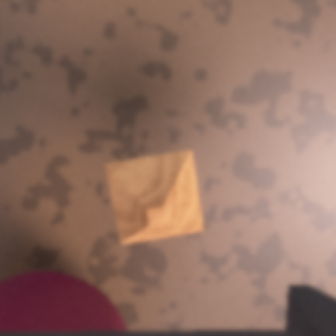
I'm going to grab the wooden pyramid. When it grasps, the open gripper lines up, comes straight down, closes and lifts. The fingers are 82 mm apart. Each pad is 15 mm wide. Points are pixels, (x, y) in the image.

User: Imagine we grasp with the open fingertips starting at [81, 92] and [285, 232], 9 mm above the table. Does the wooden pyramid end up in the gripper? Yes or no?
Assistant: No
